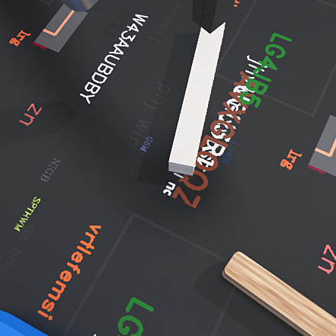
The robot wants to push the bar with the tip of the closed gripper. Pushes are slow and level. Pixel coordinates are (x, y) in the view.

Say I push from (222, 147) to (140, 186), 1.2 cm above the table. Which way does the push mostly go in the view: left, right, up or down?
left

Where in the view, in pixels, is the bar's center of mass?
(198, 92)

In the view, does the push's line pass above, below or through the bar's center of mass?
Below it

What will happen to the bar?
It slides, and turns clockwise by about 15° (seen from above).
